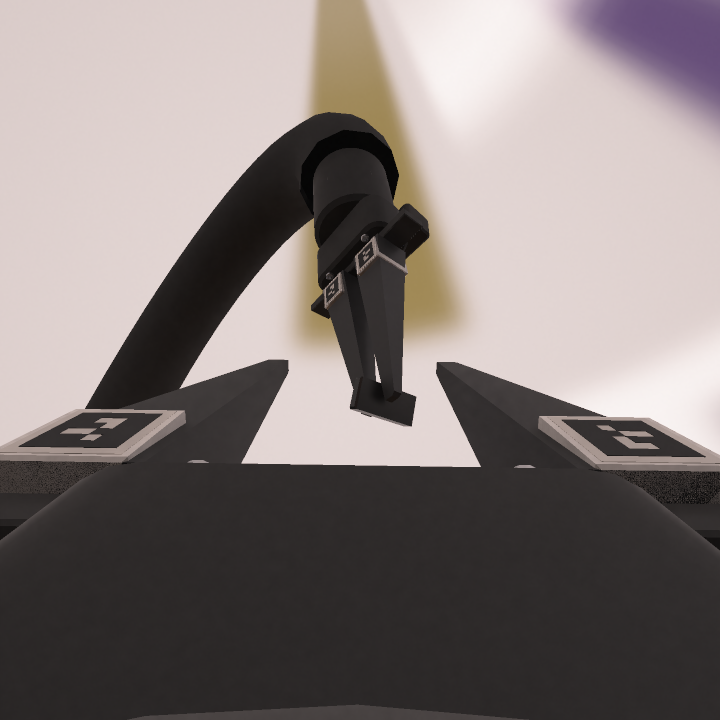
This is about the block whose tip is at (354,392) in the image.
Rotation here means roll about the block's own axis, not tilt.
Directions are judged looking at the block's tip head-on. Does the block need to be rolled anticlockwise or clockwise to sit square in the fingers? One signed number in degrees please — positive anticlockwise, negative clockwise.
27
